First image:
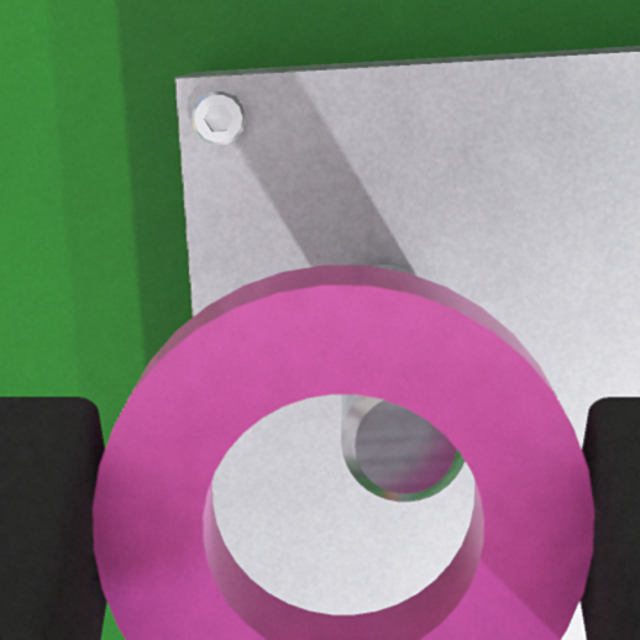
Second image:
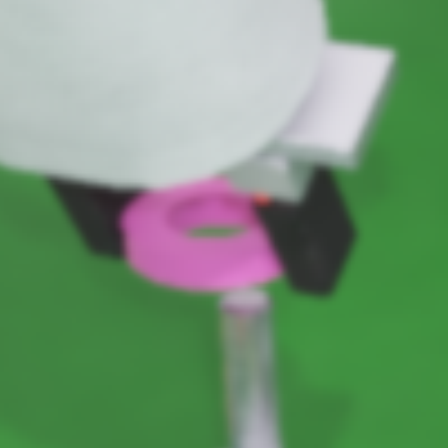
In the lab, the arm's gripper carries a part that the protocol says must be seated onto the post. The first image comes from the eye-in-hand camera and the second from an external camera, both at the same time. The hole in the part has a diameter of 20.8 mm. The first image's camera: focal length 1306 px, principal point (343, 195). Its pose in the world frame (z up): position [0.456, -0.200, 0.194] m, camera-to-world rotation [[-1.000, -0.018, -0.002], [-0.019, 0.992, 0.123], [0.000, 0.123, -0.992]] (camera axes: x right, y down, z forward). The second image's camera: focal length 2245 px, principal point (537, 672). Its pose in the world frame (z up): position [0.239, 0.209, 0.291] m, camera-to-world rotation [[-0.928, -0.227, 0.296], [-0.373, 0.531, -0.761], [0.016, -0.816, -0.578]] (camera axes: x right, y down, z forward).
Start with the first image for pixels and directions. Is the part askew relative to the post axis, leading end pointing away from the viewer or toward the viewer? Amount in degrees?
toward, 2°
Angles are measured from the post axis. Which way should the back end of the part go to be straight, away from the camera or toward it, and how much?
Toward the camera, 2 degrees.
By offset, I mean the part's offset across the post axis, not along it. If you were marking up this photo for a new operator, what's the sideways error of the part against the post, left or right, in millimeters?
Left, 5.4 mm
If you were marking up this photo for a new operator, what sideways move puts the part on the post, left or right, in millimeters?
Right, 5.4 mm
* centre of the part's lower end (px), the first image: (343, 492)
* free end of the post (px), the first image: (405, 444)
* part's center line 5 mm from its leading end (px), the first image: (343, 517)
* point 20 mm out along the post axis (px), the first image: (418, 531)
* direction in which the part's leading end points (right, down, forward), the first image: [0.00, -0.16, 0.99]
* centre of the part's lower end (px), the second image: (218, 247)
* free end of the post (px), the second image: (246, 298)
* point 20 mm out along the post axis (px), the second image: (240, 207)
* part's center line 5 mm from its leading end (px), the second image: (216, 225)
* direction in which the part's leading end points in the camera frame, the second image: [0.00, 0.80, 0.61]
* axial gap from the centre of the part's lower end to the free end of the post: 10.5 mm
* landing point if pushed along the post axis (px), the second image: (221, 294)
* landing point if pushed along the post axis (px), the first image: (343, 450)
